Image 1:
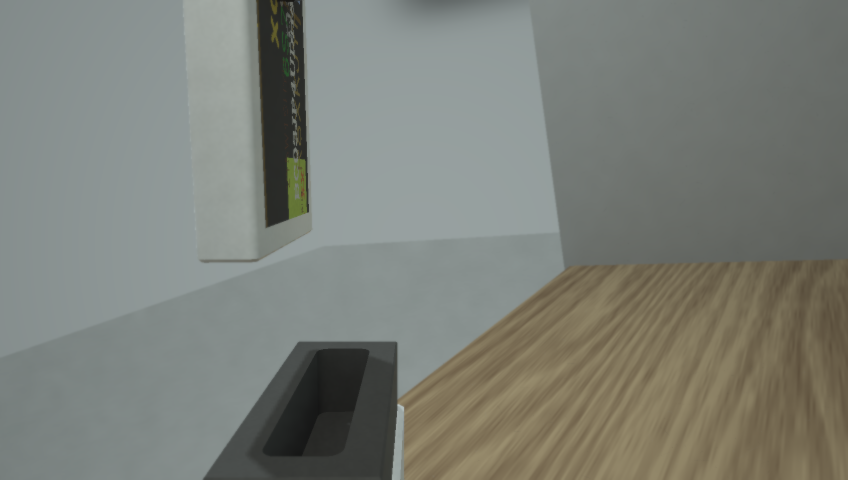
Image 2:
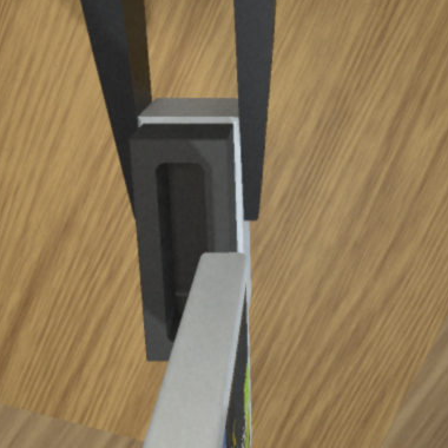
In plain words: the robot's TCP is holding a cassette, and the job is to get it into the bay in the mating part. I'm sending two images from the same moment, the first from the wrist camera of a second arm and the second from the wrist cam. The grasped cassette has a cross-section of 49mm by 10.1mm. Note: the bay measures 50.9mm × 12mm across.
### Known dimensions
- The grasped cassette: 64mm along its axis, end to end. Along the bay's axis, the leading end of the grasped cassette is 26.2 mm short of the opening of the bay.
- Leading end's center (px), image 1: [266, 244]
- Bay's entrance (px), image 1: [327, 390]
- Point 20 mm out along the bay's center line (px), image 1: [325, 284]
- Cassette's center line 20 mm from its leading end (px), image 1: [262, 142]
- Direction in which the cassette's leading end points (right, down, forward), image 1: [0.01, 0.99, 0.12]
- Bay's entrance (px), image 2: [184, 256]
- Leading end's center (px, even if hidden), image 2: [227, 349]
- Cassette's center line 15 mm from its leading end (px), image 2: [220, 390]
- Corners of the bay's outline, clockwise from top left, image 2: [154, 162], [203, 162], [211, 342], [167, 342]
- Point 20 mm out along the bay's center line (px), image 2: [170, 294]
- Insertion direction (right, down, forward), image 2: [-0.03, -0.31, 0.95]
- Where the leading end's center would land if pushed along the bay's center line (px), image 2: [237, 294]
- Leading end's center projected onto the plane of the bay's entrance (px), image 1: [270, 370]
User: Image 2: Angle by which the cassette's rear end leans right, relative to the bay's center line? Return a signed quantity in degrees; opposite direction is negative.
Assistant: 0.5
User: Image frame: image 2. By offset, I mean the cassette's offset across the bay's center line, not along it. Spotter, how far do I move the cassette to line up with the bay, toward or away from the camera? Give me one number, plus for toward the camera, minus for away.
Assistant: +7 mm
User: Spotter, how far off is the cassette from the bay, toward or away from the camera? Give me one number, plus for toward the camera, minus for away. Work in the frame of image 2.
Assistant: -7 mm
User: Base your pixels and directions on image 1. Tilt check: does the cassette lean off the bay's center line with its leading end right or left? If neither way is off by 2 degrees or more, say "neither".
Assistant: neither
